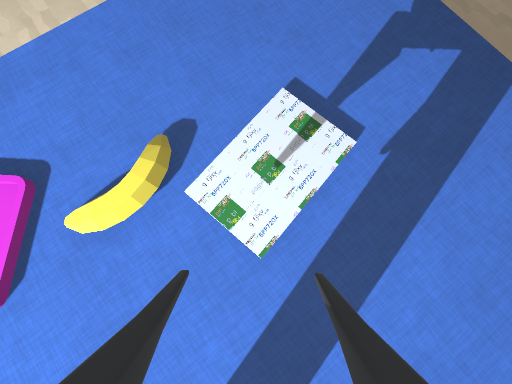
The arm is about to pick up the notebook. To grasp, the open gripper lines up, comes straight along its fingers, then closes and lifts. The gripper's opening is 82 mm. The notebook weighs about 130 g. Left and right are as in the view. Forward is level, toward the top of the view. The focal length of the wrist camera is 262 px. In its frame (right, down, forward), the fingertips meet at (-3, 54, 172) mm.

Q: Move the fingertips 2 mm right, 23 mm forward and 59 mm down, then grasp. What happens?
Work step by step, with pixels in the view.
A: Open fingertips: (209, 241) and (300, 244)
Their height above the table: 6 mm
Way in: clear.
The fingers overlap it by 8 mm from their tips.
They meet a corner or a slope.
That's too steep for friction to hold.
Answer: It slips out as the fingers close.
